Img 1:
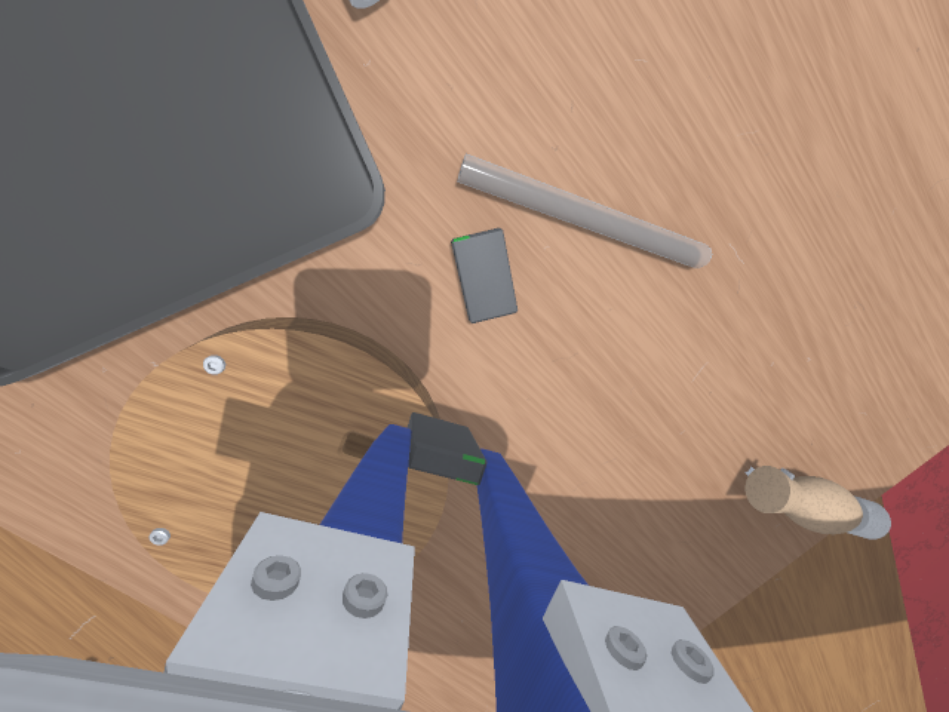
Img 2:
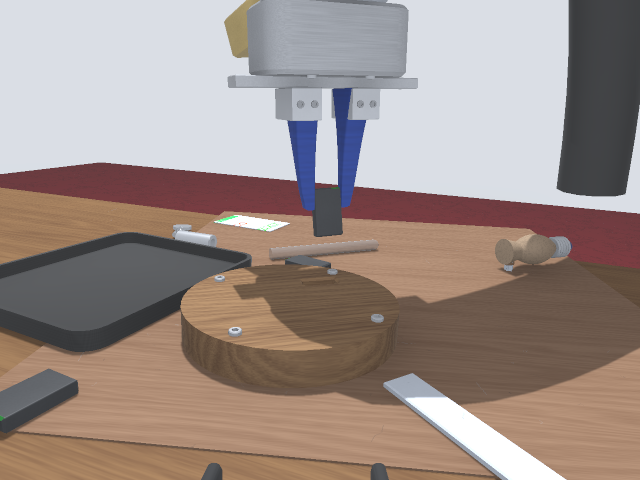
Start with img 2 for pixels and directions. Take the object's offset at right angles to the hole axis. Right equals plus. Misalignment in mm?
3.7 mm
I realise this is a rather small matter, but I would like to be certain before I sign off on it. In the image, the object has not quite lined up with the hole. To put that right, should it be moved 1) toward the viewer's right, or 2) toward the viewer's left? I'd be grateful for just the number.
2
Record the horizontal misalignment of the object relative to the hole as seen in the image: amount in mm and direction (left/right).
3.7 mm right
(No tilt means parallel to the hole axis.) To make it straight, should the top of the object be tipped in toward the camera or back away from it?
It should be tipped 10 degrees in toward the camera.
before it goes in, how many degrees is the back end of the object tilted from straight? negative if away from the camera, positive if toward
-10°
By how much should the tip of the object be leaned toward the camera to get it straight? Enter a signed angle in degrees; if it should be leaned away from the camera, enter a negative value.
-10°
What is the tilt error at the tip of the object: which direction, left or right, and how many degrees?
Right, 6°
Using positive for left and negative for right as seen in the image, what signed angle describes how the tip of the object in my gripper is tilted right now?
-6°
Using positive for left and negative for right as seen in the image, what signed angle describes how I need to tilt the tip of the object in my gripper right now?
6°
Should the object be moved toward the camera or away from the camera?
toward the camera
